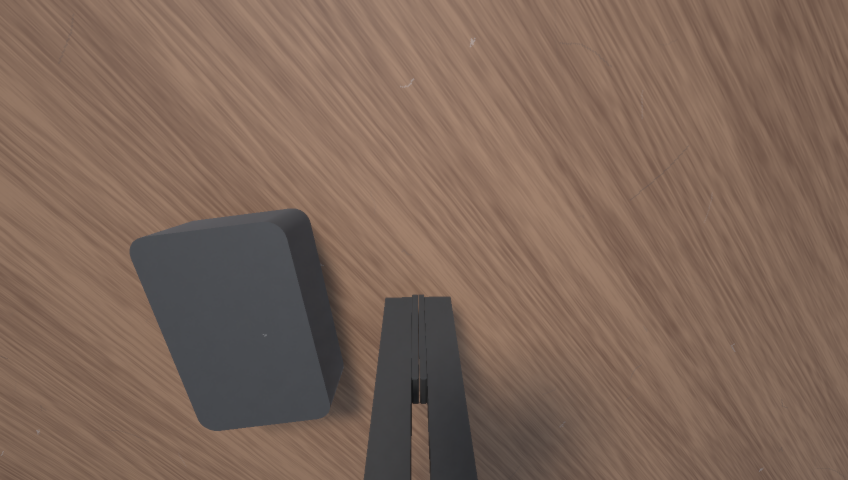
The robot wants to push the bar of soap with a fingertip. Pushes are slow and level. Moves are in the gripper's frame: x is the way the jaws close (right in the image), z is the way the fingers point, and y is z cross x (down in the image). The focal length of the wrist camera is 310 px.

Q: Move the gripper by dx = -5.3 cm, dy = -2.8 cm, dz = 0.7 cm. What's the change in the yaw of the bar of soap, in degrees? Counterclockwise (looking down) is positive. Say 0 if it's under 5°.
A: 30

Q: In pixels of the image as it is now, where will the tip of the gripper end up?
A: (269, 237)

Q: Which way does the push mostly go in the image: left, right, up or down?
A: left

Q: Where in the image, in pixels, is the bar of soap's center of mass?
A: (255, 319)

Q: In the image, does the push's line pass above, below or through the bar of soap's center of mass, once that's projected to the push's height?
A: Above it
